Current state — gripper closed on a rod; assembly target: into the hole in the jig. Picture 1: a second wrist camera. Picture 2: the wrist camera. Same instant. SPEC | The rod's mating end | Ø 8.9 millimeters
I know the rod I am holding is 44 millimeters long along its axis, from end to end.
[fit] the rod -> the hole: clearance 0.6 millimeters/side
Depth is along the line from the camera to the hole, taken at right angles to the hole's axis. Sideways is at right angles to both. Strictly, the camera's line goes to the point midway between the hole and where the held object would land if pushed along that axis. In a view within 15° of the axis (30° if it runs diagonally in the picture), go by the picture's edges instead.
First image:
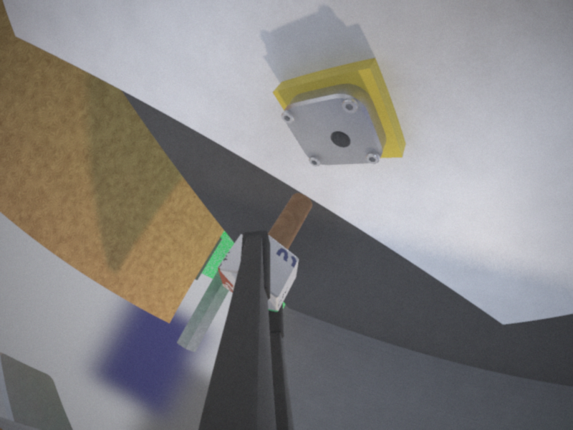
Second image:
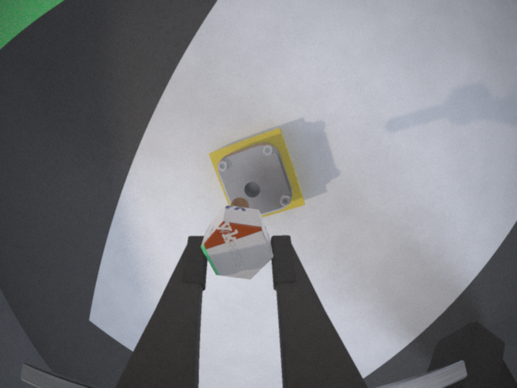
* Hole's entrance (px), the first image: [340, 139]
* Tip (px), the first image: [302, 200]
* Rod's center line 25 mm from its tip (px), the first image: [274, 247]
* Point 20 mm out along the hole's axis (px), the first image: [325, 168]
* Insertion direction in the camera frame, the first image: [0.43, -0.80, 0.43]
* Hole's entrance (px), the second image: [252, 189]
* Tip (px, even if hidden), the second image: [239, 205]
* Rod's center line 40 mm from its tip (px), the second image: [237, 246]
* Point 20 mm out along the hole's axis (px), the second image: [246, 199]
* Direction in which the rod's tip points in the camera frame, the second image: [-0.04, -0.33, 0.94]
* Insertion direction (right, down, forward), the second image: [0.14, -0.30, 0.94]
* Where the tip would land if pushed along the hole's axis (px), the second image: [252, 185]
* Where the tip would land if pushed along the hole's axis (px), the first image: [335, 138]

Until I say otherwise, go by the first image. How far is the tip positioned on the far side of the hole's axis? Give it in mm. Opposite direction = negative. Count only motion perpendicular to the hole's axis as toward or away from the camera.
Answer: +0.9

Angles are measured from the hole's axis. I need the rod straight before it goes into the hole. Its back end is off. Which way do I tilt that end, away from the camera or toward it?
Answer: Away from the camera.

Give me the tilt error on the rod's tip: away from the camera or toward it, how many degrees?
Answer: Away from the camera, 10°
